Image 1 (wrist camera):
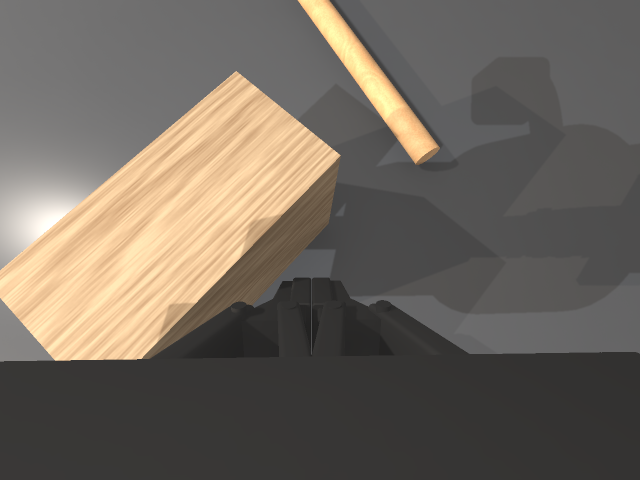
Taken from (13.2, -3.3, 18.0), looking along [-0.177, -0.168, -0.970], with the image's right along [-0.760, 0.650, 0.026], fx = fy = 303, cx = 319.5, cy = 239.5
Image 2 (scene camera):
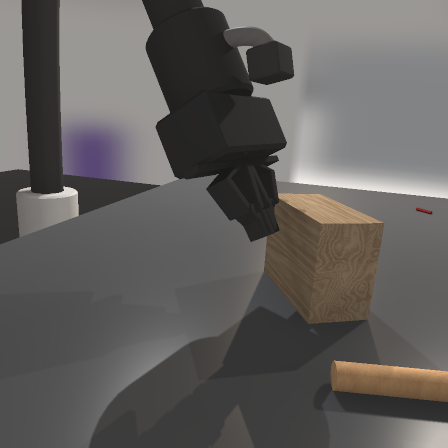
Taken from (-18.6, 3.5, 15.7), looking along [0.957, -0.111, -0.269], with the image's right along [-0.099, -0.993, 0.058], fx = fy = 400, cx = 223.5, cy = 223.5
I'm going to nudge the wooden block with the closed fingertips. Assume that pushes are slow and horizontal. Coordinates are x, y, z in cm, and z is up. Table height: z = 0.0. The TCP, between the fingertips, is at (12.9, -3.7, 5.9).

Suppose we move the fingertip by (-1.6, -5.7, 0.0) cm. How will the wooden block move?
It slides, and turns counterclockwise by about 25° (seen from above).

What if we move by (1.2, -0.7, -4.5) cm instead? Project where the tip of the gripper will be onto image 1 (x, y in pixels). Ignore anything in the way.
(286, 309)

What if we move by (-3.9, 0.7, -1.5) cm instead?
(386, 257)

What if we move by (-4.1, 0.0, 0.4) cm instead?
(388, 233)
